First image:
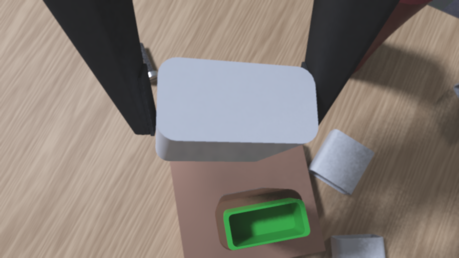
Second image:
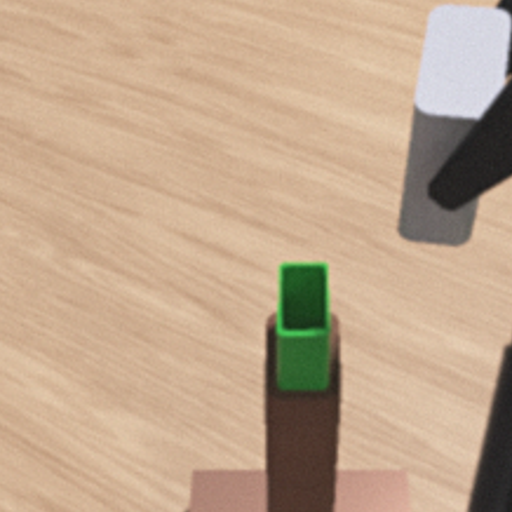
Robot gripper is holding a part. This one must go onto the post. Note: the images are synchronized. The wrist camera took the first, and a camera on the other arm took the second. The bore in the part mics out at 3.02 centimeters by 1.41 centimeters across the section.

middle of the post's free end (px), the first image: (266, 224)
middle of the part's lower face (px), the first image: (212, 134)
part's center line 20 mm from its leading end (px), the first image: (226, 118)
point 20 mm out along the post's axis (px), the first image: (275, 232)
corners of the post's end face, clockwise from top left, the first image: (222, 213), (303, 198), (311, 235), (228, 251)
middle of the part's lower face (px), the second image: (440, 192)
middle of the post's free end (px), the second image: (303, 297)
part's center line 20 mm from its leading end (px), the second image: (453, 119)
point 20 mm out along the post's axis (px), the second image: (304, 223)
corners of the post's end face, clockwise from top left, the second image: (278, 261), (328, 261), (330, 335), (277, 335)
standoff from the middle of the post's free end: 19 mm
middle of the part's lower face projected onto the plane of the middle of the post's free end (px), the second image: (430, 263)
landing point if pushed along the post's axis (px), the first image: (214, 142)
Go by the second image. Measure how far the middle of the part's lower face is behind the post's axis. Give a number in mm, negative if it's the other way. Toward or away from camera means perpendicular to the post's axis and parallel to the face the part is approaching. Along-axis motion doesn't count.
16
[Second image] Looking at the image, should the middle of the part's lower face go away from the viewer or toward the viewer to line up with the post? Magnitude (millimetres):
16 mm toward
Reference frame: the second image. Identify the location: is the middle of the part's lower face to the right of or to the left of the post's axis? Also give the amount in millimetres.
30 mm right
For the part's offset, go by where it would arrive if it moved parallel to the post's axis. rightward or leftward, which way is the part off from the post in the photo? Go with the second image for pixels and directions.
rightward
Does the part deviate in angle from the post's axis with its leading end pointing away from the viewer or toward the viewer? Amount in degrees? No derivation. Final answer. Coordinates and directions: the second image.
12° away
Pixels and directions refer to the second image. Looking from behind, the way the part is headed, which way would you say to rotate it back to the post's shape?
Counterclockwise.
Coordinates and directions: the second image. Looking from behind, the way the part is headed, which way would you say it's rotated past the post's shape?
Clockwise.
